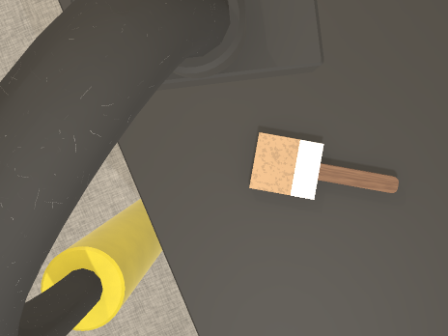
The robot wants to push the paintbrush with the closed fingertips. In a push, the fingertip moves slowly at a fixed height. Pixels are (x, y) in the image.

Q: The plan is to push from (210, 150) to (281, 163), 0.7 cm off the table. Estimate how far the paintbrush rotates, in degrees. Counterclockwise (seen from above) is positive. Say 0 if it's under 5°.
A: 0
